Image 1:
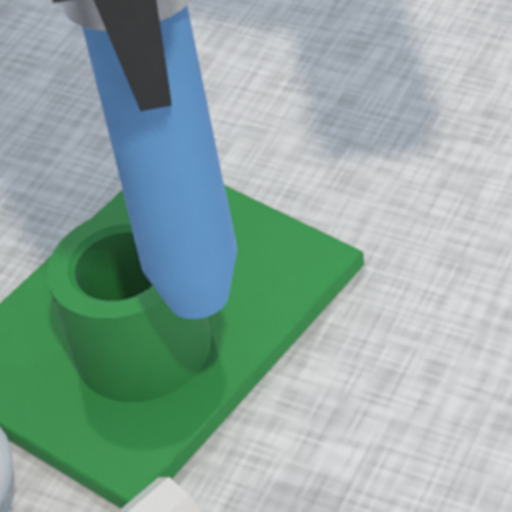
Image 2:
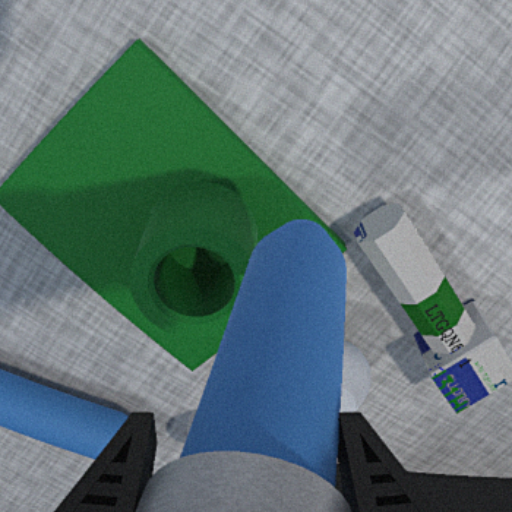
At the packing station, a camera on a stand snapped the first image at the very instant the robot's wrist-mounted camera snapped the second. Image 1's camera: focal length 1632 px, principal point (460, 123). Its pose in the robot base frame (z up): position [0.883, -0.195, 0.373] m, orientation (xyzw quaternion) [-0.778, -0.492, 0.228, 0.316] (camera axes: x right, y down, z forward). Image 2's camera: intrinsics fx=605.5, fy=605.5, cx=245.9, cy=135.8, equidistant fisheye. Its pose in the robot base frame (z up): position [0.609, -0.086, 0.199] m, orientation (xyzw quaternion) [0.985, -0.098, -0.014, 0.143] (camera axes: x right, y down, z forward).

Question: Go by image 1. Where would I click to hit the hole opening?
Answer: (119, 262)
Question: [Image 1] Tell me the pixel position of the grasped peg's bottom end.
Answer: (199, 299)
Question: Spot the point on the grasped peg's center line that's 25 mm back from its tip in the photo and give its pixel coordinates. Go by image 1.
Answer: (181, 221)
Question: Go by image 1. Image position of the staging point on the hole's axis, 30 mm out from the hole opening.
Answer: (96, 185)
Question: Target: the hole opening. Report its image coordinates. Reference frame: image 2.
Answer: (193, 285)
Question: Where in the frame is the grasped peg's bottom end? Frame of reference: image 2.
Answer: (302, 244)
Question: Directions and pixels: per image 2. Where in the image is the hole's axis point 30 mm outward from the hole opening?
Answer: (184, 345)
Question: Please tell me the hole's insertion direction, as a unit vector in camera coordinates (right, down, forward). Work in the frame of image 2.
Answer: [0.00, -0.28, 0.96]
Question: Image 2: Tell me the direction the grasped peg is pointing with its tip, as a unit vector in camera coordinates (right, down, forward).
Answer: [0.16, -0.28, 0.95]
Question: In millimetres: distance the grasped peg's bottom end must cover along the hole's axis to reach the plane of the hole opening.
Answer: 13.3 mm
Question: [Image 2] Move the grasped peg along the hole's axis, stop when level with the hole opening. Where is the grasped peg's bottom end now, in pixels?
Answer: (298, 223)
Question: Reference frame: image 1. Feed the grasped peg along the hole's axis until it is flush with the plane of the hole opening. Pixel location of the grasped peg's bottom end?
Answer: (207, 332)
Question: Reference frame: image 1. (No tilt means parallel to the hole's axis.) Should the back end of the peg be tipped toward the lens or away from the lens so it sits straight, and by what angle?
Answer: Toward the lens, 9°
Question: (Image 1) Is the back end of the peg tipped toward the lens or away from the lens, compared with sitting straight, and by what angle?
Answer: Away from the lens, 9°
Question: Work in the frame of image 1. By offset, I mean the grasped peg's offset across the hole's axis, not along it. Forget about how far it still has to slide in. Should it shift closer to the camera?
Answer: No
